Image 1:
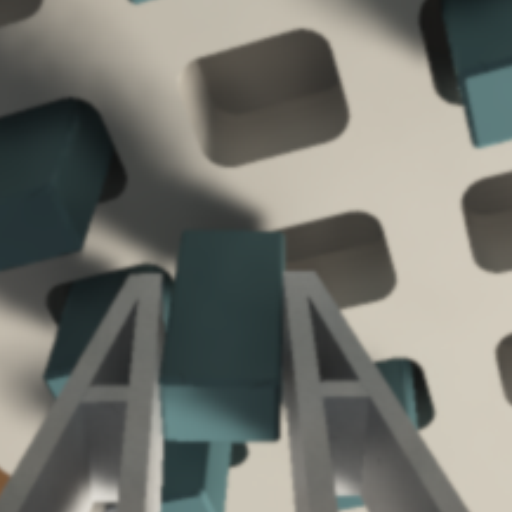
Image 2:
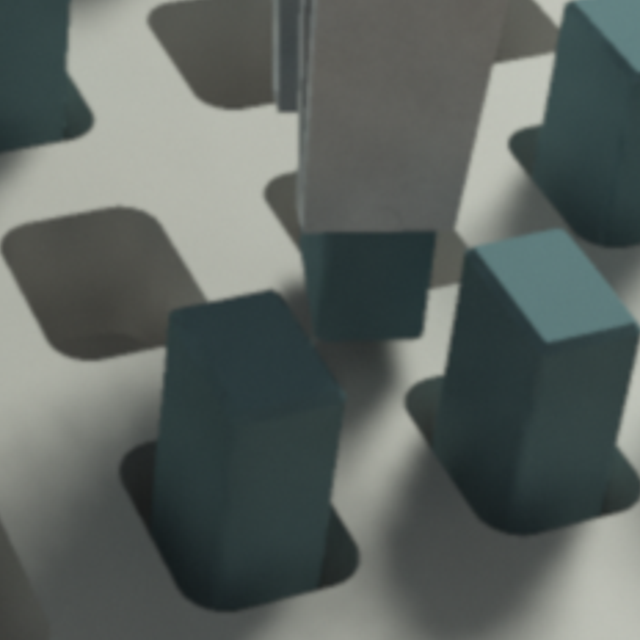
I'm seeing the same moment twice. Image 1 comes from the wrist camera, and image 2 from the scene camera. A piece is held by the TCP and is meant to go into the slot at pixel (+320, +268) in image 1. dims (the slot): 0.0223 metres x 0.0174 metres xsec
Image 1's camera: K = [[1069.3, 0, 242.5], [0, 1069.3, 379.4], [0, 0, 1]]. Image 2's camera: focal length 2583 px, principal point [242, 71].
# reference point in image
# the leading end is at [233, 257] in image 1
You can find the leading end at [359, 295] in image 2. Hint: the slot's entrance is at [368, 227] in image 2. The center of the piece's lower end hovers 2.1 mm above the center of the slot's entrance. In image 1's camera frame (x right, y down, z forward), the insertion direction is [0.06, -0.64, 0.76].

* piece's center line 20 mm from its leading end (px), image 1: [226, 334]
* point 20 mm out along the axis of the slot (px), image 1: [320, 346]
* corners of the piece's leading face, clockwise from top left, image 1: [187, 231], [279, 232], [278, 283], [189, 281]
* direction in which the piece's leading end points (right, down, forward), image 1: [0.04, -0.63, 0.78]
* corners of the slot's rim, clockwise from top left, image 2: [250, 179], [397, 151], [491, 276], [337, 309]
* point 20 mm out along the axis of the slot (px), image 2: [390, 71]
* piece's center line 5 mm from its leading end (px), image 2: [364, 256]
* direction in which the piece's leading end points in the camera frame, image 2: [-0.06, 0.83, 0.56]
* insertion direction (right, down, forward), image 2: [-0.08, 0.82, 0.57]
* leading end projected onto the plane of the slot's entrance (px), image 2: [357, 311]
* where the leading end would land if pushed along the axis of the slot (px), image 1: [234, 250]
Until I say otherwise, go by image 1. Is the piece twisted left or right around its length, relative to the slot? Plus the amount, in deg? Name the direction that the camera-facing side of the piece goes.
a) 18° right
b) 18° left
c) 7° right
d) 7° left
a
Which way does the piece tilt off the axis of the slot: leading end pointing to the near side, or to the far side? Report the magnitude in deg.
1° to the far side
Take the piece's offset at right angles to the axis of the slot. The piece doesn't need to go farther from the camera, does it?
Yes, it does.
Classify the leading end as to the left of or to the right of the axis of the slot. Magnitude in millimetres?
13.7 mm left
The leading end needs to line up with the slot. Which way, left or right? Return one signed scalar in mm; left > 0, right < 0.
-13.7
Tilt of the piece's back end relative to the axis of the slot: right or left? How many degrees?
1° right
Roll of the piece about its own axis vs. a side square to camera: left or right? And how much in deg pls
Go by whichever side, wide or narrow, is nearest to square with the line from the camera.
5° left
